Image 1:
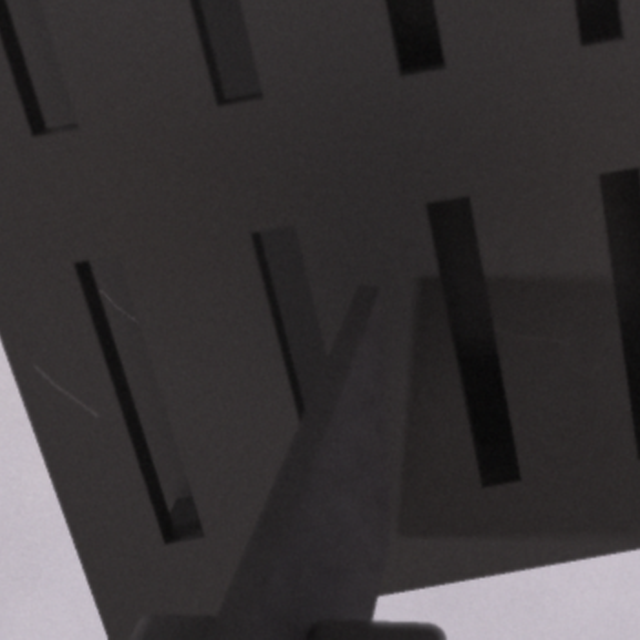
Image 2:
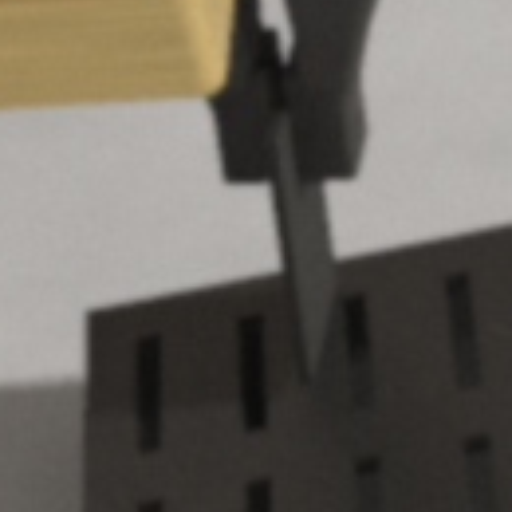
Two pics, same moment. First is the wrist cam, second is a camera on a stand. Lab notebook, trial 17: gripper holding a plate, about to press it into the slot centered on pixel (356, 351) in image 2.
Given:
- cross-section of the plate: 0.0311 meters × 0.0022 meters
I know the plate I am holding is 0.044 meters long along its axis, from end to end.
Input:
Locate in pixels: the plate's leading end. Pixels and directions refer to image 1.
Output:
[375, 421]
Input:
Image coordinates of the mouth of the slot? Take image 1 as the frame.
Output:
[310, 378]
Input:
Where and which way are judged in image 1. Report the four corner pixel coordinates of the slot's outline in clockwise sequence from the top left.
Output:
[250, 232], [295, 225], [364, 509], [324, 516]
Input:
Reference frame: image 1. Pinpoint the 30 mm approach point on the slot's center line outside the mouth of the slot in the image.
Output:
[246, 595]
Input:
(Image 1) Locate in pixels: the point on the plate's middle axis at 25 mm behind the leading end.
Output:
[317, 612]
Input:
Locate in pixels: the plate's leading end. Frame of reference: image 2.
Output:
[318, 331]
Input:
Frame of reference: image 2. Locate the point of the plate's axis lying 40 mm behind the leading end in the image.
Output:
[287, 114]
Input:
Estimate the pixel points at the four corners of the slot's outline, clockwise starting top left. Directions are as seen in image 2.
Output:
[339, 296], [365, 291], [375, 407], [348, 413]
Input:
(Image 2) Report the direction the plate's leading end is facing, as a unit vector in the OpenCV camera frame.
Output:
[0.12, 0.77, 0.63]
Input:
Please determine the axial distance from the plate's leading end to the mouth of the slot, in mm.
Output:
2 mm
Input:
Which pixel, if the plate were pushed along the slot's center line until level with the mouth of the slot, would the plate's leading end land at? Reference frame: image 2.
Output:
[320, 339]
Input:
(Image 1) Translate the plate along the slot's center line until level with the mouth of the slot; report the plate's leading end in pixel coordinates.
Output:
[376, 412]
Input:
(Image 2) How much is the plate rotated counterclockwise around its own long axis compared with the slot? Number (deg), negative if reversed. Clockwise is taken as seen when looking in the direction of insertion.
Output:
-10
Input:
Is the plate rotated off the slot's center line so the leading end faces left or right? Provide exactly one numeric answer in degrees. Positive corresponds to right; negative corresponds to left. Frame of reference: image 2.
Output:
-6
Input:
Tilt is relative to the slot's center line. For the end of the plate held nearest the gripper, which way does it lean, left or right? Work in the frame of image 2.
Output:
right
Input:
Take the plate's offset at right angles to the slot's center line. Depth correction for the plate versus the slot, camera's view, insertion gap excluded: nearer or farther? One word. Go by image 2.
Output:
nearer
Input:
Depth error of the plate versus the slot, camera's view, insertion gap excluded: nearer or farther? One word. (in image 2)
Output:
farther
